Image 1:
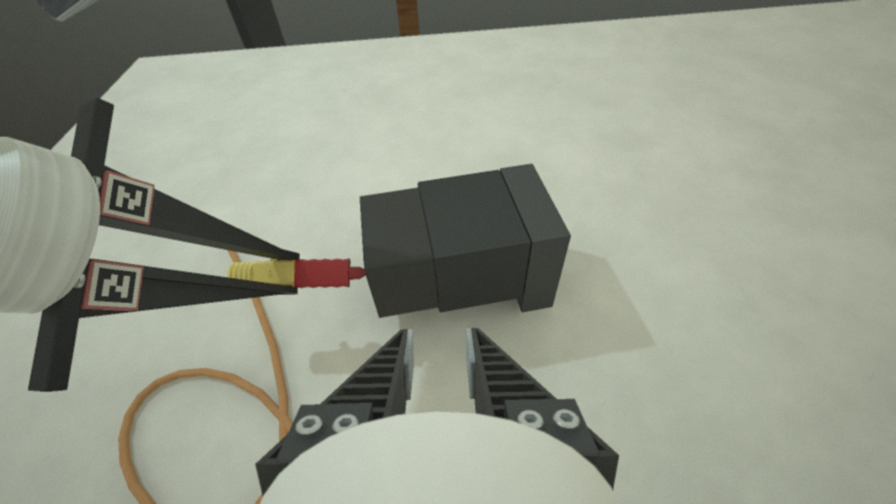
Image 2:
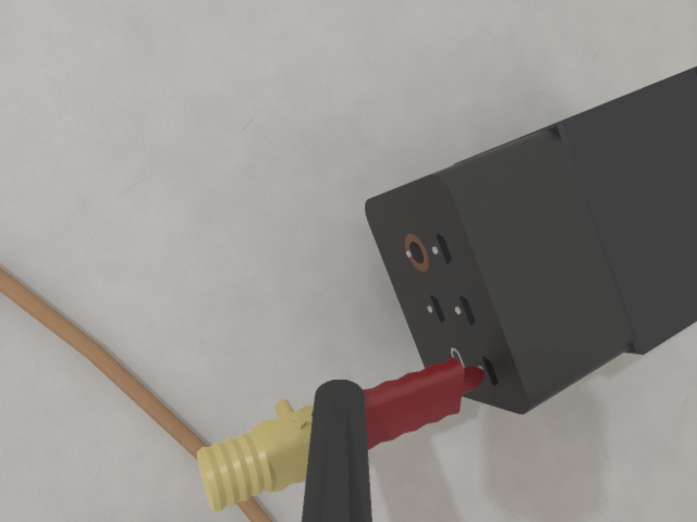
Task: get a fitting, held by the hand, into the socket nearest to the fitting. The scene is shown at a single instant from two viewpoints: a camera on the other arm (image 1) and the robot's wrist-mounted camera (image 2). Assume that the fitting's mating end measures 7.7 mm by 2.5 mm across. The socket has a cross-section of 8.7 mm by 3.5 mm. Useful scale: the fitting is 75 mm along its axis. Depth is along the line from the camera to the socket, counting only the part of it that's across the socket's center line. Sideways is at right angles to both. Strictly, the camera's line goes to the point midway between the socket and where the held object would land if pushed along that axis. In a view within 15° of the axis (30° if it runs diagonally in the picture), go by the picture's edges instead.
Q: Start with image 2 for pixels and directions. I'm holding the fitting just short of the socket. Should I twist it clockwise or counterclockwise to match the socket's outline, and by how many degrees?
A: Counterclockwise, 29.6 degrees.
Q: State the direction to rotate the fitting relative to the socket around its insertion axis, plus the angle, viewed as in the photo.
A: counterclockwise, 29.6°
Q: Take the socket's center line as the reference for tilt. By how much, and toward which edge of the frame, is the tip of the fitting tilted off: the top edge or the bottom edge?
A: 7.1° toward the bottom edge
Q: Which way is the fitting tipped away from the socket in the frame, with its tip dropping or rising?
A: dropping
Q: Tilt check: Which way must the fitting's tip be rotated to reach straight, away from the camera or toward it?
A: The tip must be rotated 6.2° toward the camera.
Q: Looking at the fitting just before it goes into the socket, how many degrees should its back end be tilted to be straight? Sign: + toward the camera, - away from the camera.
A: -6.2°
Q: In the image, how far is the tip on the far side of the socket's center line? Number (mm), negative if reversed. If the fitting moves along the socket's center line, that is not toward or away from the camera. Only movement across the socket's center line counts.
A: 2.3
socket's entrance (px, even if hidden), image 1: [367, 268]
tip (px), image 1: [365, 272]
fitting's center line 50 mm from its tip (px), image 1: [277, 274]
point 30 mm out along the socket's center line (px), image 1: [314, 277]
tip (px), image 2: [482, 375]
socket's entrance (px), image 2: [490, 371]
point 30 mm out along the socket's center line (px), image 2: [396, 424]
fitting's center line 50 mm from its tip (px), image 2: [311, 440]
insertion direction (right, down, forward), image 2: [0.86, -0.37, 0.35]
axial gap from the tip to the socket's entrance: 1.6 mm
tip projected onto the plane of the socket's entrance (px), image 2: [487, 372]
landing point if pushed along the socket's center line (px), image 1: [367, 272]
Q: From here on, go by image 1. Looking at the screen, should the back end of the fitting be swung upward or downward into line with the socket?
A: downward
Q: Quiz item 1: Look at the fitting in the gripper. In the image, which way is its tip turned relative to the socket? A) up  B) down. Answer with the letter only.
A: B
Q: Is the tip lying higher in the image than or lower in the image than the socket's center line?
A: lower
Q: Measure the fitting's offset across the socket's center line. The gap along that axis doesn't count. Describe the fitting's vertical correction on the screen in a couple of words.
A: Move it up
